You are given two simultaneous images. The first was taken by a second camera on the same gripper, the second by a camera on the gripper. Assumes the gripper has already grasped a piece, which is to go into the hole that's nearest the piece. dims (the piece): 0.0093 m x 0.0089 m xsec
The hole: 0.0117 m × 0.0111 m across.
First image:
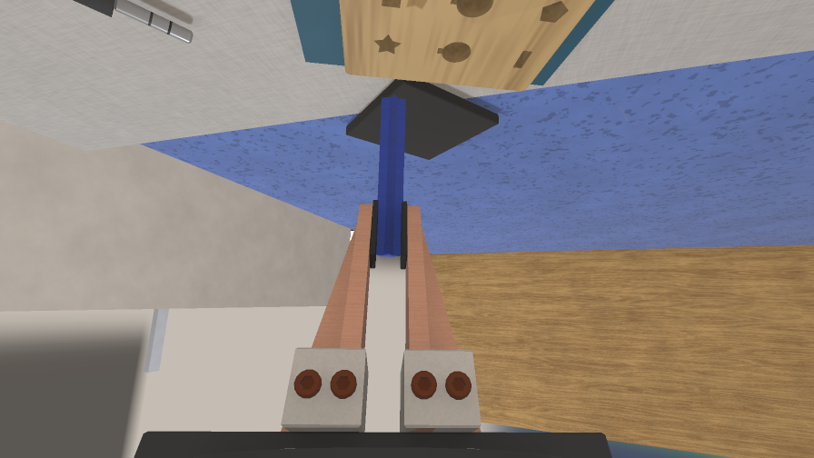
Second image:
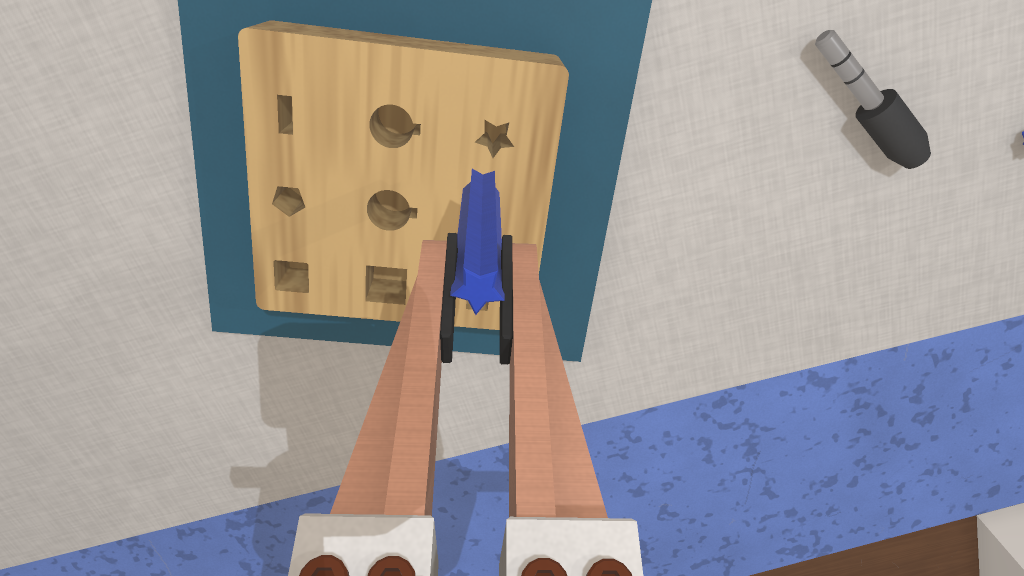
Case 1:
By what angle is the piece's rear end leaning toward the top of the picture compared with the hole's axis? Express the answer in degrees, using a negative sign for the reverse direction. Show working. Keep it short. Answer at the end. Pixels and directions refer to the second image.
Tip at x=481, y=184
50 mm back along its center line: x=479, y=265
If it were straight, that would be at x=478, y=269
The difference has a component of 4.5 px toward the top of the picture
At about 4.92 px/mm, that's 4.5 / 4.92 = 0.9 mm
Its rear end leans asin(0.9 / 50) = 1° that way, so its tip points toward the bottom of the picture
=> 1

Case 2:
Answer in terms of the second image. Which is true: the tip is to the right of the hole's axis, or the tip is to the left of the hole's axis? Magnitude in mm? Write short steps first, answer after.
Tip at x=481, y=184, hole at x=495, y=138
Gap along the axis ≈ 28.3 mm
Pushed straight in, it lands at x=482, y=153
Its miss has a component of 12.5 px left
Scale that way ≈ 3.46 px/mm
Offset = 12.5 / 3.46 = 3.6 mm
=> left, 3.6 mm

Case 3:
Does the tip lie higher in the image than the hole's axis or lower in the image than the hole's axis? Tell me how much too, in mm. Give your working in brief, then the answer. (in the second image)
Tip at x=481, y=184, hole at x=495, y=138
Gap along the axis ≈ 28.3 mm
Pushed straight in, it lands at x=482, y=153
Its miss has a component of 15.6 px toward the bottom of the picture
Scale that way ≈ 3.42 px/mm
Offset = 15.6 / 3.42 = 4.6 mm
=> lower, 4.6 mm

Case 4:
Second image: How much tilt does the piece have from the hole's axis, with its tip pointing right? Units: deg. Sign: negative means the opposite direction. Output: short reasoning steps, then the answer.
Tip at x=481, y=184
50 mm back along its center line: x=479, y=265
If it were straight, that would be at x=478, y=269
The difference has a component of 0.4 px right
At about 5.45 px/mm, that's 0.4 / 5.45 = 0.1 mm
Its rear end leans asin(0.1 / 50) = 0° that way
=> 0
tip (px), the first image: x=393, y=100
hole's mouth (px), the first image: x=387, y=45
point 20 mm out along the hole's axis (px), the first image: x=385, y=88
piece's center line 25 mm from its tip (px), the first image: x=391, y=161
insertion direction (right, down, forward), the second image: [-0.03, -0.46, 0.89]
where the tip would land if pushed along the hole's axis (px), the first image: x=395, y=37
